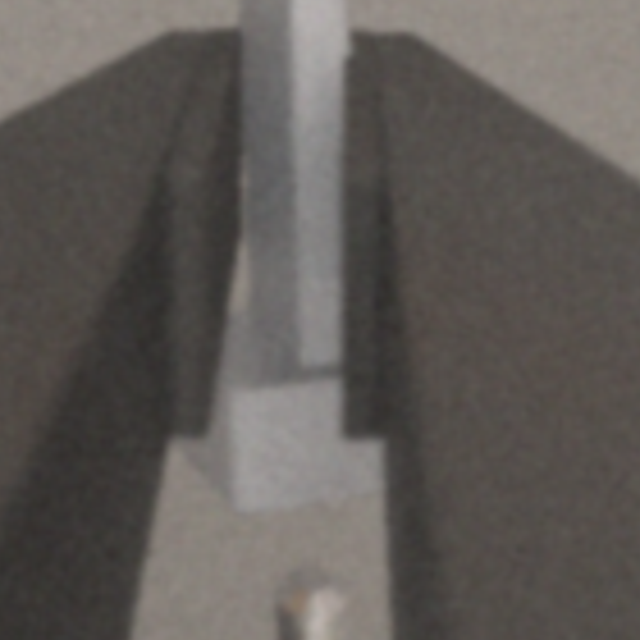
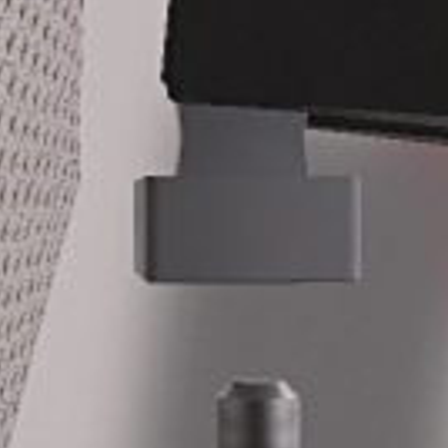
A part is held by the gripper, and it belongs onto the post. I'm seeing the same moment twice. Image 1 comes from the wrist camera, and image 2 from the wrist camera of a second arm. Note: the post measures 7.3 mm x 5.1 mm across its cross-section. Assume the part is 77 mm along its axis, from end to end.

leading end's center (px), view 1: [302, 456]
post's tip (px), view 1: [310, 578]
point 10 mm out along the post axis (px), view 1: [306, 452]
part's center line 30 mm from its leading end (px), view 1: [291, 41]
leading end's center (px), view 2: [241, 278]
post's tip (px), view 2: [258, 381]
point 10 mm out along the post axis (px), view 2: [258, 268]
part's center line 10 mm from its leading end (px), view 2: [241, 165]
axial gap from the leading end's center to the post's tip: 9 mm
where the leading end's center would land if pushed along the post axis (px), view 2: [241, 381]
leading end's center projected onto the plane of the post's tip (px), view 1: [306, 570]
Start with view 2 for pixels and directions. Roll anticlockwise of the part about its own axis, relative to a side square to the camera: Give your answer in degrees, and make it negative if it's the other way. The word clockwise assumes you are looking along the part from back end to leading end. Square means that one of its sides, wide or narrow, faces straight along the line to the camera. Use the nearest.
+8
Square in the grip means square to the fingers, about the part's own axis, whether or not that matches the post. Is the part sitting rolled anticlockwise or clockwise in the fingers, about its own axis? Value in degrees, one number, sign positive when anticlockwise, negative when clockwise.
+21
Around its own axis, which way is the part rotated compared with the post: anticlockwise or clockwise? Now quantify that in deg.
anticlockwise, 11°
